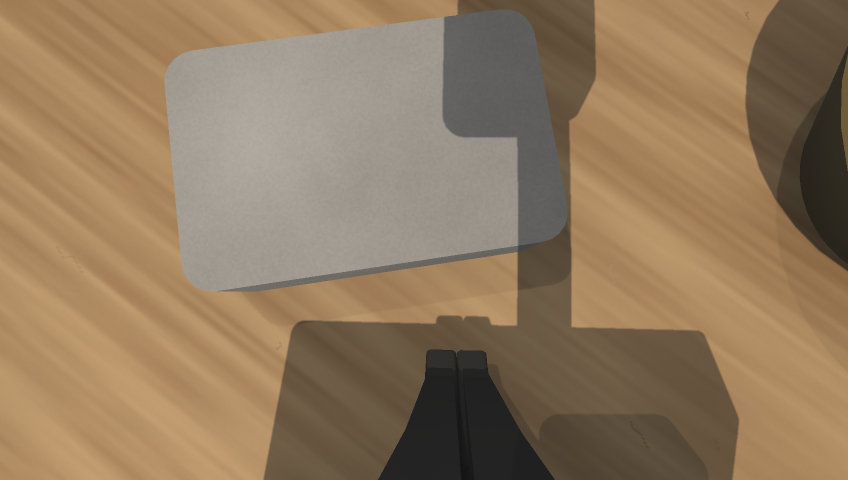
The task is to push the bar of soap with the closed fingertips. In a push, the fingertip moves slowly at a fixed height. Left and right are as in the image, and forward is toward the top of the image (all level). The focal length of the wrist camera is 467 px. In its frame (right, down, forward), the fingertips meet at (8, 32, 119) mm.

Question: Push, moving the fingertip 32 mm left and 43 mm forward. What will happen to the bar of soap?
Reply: It slides, and turns clockwise by about 20° (seen from above).
